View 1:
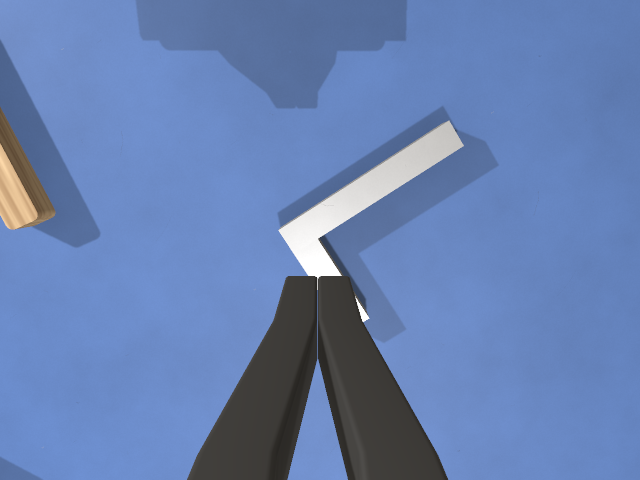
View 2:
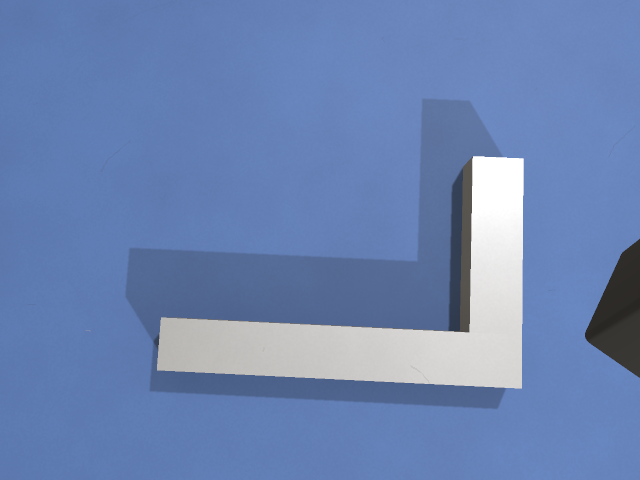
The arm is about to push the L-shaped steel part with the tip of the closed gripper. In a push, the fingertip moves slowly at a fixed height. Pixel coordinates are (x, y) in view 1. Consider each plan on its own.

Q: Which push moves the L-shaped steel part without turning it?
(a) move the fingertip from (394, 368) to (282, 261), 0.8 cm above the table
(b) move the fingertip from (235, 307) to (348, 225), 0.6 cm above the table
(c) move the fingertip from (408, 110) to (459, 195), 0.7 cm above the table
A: (b)
